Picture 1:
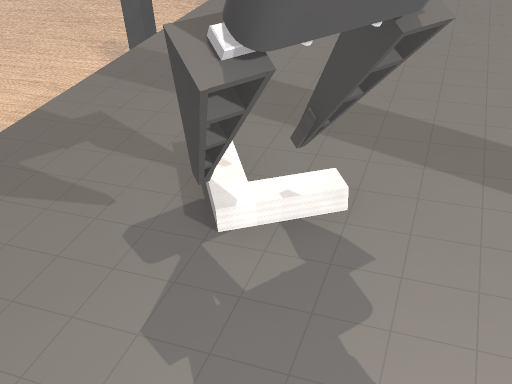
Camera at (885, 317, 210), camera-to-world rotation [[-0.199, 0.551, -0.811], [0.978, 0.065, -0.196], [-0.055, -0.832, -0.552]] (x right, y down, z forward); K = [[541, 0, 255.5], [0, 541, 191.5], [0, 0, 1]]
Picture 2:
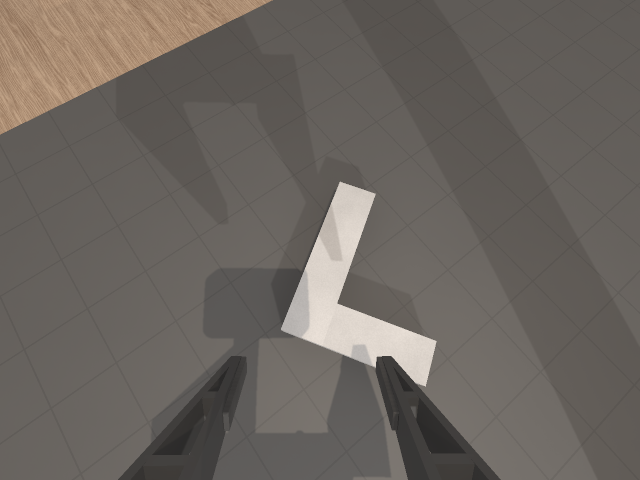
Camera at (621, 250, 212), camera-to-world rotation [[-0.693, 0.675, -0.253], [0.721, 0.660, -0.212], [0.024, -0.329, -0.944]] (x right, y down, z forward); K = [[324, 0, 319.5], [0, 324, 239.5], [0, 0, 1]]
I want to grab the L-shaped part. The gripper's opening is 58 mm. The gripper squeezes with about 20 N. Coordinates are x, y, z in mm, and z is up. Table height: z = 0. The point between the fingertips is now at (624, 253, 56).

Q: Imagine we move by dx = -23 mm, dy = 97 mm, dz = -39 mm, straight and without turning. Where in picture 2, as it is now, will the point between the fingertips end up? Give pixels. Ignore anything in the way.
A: (476, 465)

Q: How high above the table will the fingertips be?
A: 16 mm

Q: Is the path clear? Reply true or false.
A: true

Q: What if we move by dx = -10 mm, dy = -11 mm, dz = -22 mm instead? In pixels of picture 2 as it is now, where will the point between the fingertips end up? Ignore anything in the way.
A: (309, 332)

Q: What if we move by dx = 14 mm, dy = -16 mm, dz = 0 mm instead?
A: (264, 360)

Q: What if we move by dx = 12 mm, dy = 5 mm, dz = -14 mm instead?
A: (301, 389)

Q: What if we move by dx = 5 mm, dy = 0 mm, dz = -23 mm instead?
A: (304, 369)

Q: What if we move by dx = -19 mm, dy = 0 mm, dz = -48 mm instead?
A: (333, 337)

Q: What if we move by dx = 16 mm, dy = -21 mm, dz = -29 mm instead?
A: (263, 356)

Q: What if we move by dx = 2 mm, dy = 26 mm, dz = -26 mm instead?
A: (344, 403)

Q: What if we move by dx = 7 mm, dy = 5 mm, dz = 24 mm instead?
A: (306, 390)
